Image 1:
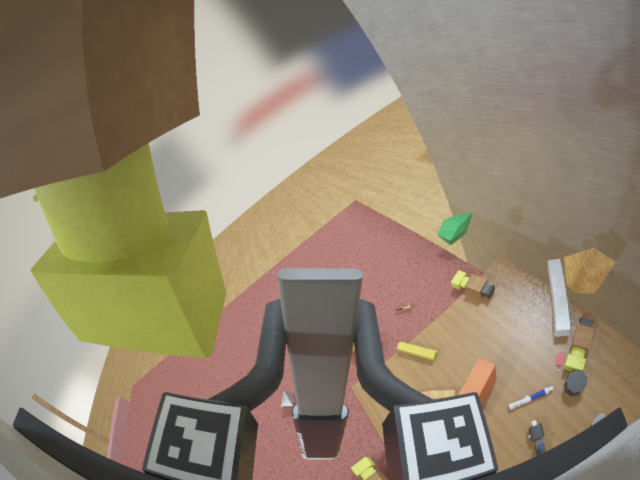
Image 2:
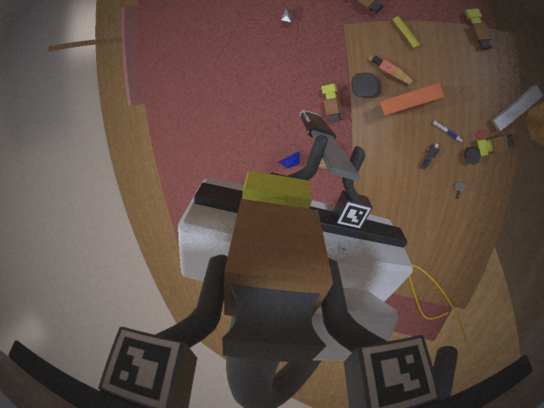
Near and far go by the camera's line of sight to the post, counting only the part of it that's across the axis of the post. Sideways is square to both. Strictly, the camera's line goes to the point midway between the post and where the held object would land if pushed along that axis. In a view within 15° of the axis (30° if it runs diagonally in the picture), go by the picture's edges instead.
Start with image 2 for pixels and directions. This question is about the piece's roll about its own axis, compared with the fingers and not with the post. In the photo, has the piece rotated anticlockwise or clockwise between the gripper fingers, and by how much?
It has rotated 9° clockwise between the fingers.

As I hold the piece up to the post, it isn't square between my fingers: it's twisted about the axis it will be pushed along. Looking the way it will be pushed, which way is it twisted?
Clockwise

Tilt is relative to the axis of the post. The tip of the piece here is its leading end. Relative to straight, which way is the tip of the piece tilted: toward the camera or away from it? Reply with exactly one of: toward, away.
toward

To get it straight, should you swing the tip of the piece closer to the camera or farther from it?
farther

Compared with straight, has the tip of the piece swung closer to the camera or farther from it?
closer

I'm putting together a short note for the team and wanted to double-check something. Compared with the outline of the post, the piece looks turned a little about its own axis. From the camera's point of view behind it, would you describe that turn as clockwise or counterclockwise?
Counterclockwise

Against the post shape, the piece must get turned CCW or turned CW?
CW

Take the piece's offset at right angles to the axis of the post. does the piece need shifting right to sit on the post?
yes
